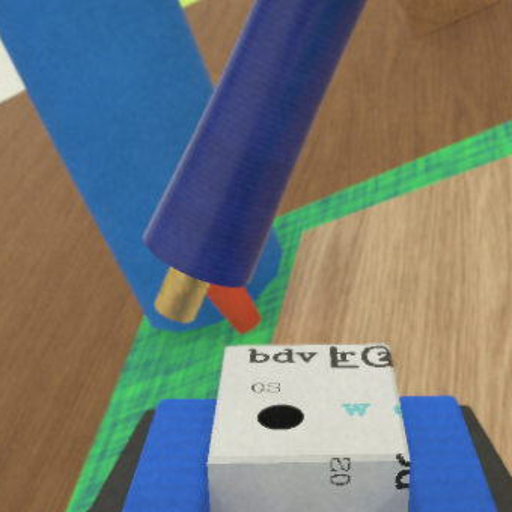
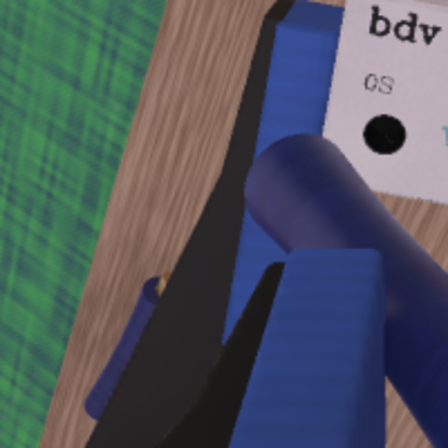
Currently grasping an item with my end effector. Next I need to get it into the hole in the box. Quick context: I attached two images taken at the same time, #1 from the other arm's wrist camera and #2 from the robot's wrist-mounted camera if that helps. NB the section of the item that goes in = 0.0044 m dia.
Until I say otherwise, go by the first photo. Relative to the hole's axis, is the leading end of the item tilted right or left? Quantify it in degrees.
25.3° left
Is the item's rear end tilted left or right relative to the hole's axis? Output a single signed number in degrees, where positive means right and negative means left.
25.3
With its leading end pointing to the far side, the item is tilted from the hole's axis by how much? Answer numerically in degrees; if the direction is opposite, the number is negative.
-2.2
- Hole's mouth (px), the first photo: (280, 416)
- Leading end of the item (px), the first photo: (174, 312)
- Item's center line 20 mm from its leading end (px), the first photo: (251, 137)
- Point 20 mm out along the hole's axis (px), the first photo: (276, 248)
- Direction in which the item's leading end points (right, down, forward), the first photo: [-0.42, 0.86, 0.28]
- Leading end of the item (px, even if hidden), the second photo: (279, 164)
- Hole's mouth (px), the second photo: (384, 134)
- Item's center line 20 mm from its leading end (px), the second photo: (341, 234)
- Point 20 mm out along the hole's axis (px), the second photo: (371, 201)
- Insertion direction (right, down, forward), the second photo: [-0.02, -0.27, 0.96]
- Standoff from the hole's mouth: 13.3 mm
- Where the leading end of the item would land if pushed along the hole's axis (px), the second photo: (295, 123)
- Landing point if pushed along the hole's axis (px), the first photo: (182, 421)
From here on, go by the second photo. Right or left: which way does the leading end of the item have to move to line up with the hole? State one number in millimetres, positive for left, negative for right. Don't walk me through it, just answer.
-10.6
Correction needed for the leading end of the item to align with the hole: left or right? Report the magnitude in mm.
10.6 mm right
